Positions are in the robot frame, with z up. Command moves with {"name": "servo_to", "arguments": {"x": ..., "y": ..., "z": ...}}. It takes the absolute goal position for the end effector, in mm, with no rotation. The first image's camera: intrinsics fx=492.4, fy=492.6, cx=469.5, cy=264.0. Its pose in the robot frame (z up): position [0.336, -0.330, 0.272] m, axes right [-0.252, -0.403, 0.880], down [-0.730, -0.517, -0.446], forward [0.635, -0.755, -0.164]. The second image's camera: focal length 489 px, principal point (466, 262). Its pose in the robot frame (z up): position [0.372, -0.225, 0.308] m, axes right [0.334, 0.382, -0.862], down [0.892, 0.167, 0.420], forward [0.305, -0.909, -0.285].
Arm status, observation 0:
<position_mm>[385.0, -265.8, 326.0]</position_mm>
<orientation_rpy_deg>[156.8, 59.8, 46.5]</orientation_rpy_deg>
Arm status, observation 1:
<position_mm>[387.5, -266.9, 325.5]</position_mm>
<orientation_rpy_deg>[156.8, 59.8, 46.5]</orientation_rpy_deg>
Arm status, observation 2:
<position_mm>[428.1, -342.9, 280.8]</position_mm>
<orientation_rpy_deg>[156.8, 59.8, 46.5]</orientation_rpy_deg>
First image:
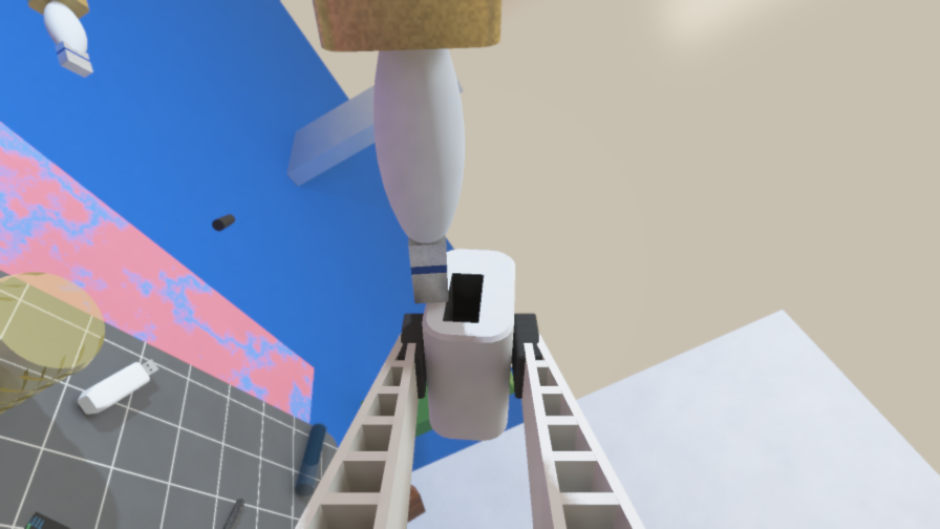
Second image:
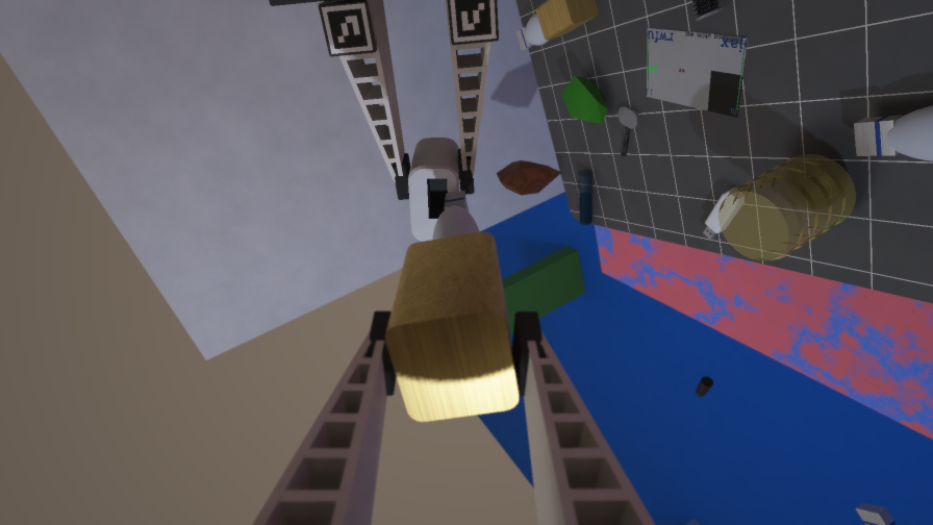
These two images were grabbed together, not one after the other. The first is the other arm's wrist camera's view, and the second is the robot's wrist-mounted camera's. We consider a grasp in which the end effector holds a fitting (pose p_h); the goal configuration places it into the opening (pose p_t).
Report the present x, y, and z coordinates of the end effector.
[428.1, -342.9, 280.8]
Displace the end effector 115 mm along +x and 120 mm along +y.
{"name": "servo_to", "arguments": {"x": 543.1, "y": -222.9, "z": 280.8}}
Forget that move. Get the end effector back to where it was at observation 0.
{"name": "servo_to", "arguments": {"x": 385.0, "y": -265.8, "z": 326.0}}
